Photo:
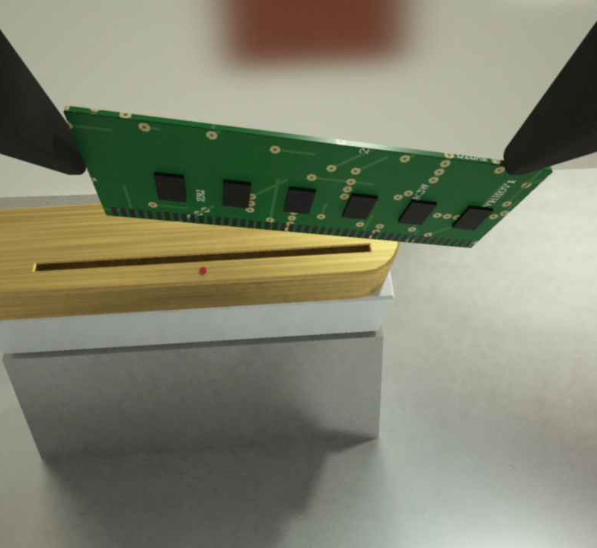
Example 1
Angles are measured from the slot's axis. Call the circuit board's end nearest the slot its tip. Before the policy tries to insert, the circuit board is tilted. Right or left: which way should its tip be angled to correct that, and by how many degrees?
Right, 10 degrees
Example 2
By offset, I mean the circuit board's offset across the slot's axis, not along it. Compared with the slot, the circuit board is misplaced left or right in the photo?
Right
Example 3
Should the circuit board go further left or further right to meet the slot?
left
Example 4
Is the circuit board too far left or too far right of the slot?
right
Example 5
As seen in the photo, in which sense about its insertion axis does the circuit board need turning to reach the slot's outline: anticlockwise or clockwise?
anticlockwise
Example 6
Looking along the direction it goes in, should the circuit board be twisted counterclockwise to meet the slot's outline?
Yes.
